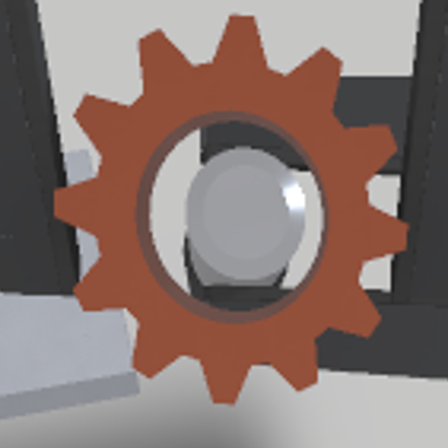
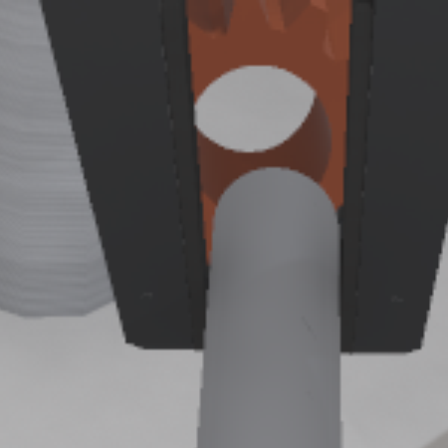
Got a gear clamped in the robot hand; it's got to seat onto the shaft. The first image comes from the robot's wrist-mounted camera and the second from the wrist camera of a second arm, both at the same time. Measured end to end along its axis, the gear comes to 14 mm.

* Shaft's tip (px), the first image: (246,213)
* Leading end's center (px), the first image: (236,218)
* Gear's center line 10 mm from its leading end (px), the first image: (233,220)
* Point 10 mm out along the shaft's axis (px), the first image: (249,200)
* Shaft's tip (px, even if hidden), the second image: (276,220)
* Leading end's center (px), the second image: (259,145)
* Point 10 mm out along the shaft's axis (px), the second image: (278,162)
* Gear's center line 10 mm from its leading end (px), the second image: (251,98)
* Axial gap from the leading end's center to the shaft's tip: 0.0153 m
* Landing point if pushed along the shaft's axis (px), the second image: (255,232)
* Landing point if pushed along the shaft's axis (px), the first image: (233,235)

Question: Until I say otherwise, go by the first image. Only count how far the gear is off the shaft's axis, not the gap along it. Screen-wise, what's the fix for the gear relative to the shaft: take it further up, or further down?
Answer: Take it further up on the screen.

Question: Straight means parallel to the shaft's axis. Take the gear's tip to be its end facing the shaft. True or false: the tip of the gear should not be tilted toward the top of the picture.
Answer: True

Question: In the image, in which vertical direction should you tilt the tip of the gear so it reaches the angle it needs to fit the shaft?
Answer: Down

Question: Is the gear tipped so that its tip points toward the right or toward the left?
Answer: Its tip points toward the right.

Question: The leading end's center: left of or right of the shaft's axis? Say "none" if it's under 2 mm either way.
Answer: none

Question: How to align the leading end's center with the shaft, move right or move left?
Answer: Right

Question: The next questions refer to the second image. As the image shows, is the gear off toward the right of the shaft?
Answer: No

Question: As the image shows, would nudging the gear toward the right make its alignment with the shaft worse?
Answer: No
